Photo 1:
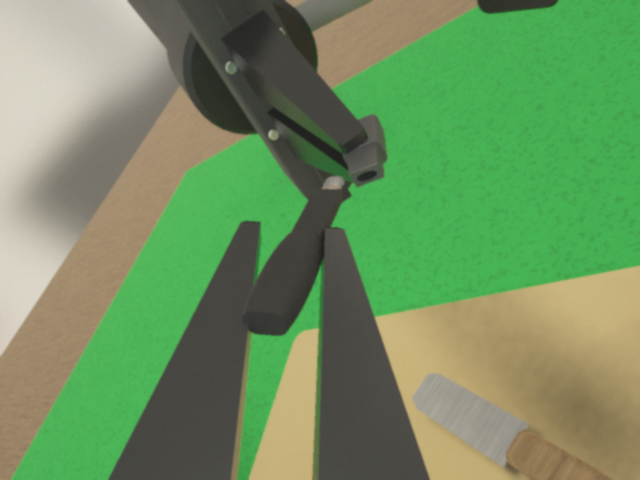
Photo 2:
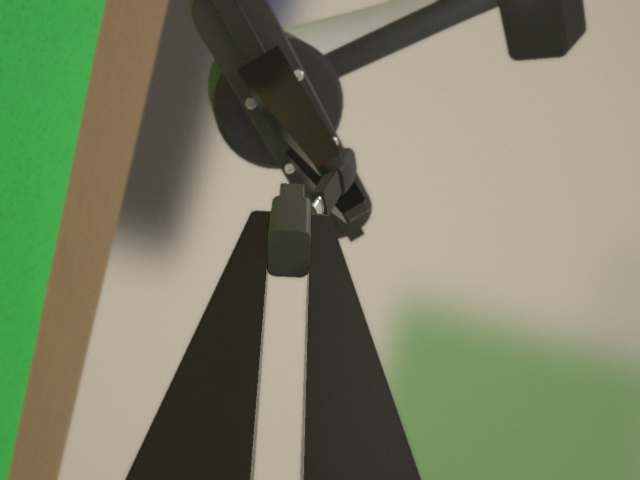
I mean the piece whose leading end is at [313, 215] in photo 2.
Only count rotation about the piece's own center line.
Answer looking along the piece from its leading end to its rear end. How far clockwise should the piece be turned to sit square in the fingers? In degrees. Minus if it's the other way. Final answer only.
-14
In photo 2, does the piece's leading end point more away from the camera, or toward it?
toward
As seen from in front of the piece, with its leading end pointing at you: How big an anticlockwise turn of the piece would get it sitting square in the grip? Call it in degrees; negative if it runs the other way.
14
